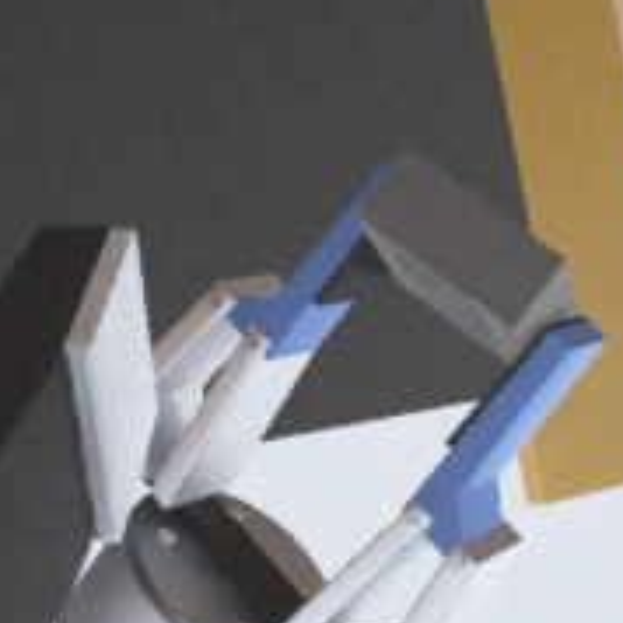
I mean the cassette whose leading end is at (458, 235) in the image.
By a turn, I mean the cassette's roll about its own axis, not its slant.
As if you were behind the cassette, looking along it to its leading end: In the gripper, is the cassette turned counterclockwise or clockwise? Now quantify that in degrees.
9 degrees clockwise
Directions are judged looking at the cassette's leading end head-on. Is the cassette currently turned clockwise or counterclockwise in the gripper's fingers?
counterclockwise
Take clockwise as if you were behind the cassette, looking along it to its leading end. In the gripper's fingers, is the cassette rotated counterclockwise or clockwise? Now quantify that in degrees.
9 degrees clockwise
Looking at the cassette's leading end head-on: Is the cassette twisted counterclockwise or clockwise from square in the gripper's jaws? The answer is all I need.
counterclockwise
